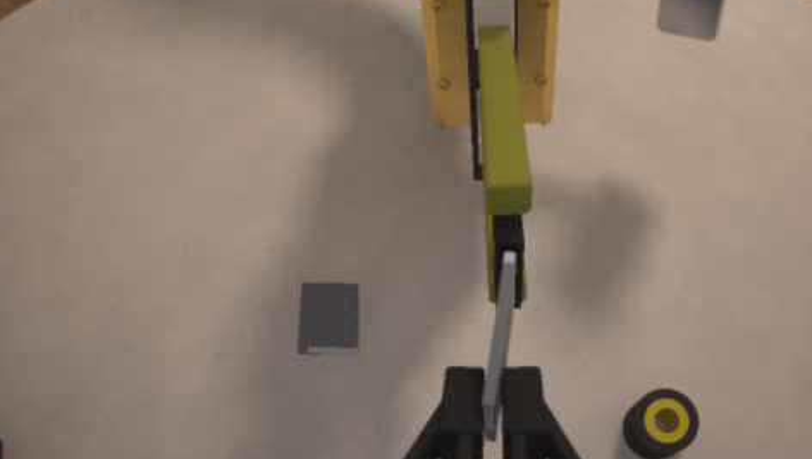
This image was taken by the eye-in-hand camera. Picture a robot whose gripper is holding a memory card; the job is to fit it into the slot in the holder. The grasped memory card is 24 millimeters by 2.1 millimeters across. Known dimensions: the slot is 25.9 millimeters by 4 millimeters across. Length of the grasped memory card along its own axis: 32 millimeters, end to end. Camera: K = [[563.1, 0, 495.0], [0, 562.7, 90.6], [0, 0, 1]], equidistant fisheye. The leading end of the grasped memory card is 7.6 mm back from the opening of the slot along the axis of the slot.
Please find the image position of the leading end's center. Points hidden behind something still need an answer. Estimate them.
(509, 282)
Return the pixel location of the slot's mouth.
(508, 278)
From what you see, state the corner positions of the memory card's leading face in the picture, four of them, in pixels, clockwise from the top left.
(504, 251), (515, 252), (513, 309), (504, 308)
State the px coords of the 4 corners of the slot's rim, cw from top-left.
(500, 246), (518, 245), (516, 305), (500, 306)
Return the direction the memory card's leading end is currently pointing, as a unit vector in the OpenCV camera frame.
[0.13, -0.63, 0.76]
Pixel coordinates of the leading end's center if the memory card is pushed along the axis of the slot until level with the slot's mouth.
(507, 254)
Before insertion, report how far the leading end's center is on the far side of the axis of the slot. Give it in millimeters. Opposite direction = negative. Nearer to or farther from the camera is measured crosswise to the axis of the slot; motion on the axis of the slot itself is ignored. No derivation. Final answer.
-10.0
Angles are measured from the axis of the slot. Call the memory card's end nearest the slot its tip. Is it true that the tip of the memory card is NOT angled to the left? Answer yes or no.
yes
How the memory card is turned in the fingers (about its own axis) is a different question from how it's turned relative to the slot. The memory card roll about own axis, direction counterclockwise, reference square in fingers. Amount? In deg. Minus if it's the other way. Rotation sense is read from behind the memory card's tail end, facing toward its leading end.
0
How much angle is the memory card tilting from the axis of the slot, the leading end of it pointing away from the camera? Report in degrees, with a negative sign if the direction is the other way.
-2
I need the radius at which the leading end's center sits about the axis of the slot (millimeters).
10.0
